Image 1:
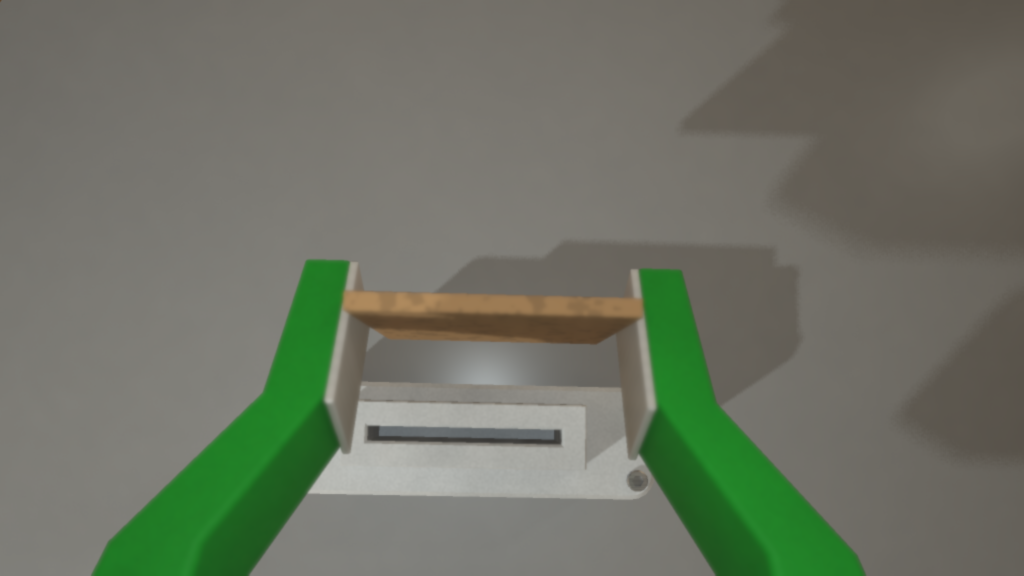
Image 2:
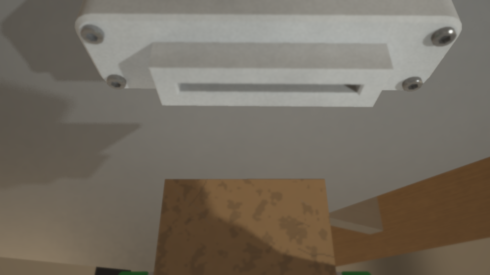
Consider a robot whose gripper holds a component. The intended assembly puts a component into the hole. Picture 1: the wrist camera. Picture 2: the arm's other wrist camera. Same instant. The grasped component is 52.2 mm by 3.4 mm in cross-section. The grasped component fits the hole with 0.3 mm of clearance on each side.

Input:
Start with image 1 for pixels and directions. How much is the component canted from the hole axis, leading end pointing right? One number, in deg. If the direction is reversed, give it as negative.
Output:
1
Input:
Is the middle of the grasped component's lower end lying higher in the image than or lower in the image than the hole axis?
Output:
Higher
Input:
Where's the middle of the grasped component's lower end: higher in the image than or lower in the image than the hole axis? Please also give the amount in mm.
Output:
Higher, 25.8 mm
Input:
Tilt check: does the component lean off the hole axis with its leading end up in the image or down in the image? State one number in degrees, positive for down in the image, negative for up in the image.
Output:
1
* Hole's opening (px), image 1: [464, 435]
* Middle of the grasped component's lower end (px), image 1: [493, 335]
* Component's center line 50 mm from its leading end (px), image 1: [493, 309]
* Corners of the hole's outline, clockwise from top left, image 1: [367, 425], [562, 429], [561, 444], [366, 440]
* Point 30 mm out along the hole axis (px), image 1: [461, 442]
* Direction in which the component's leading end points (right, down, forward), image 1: [-0.03, 0.16, 0.99]
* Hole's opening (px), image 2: [268, 89]
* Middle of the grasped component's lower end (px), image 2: [244, 180]
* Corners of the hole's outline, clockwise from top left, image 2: [177, 84], [361, 85], [357, 94], [179, 93]
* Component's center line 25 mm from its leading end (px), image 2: [244, 259]
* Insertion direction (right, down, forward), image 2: [0.01, -0.87, 0.50]
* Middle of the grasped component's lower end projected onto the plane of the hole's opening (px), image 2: [245, 134]
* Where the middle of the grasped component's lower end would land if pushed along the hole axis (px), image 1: [492, 340]
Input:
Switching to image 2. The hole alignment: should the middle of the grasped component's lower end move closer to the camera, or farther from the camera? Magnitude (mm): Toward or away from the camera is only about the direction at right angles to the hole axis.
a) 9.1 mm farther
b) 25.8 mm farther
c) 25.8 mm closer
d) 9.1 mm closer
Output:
c
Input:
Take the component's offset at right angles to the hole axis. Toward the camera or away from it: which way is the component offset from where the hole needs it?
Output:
Away
